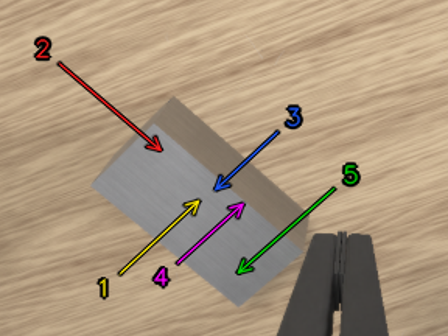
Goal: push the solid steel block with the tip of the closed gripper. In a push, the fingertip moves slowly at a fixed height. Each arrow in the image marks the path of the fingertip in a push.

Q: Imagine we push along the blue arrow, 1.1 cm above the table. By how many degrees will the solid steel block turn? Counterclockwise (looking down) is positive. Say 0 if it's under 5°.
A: 0
